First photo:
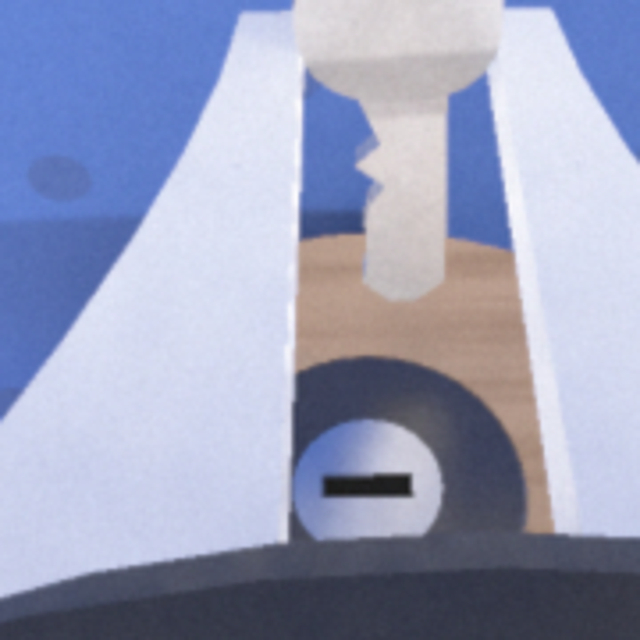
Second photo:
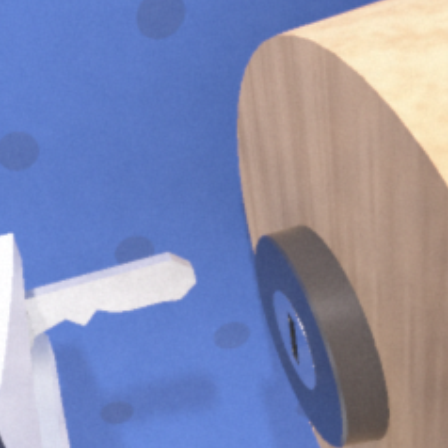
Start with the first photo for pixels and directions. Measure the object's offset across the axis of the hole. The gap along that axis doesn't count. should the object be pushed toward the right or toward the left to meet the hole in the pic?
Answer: toward the left

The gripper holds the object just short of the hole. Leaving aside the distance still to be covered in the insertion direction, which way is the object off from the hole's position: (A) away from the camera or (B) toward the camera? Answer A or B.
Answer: A

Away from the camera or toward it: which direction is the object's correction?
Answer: Toward the camera.

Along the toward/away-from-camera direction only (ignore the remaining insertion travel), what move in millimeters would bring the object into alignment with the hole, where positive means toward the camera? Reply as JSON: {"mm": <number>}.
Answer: {"mm": 15.9}
